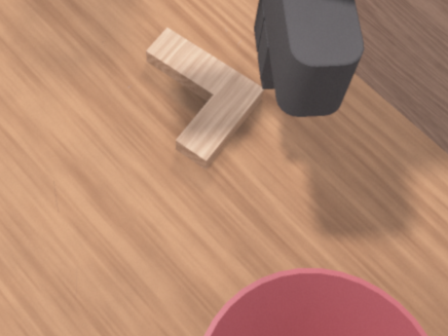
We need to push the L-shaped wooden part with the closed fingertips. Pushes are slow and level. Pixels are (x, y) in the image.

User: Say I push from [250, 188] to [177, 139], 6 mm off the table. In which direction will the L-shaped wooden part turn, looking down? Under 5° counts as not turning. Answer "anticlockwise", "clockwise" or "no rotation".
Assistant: clockwise
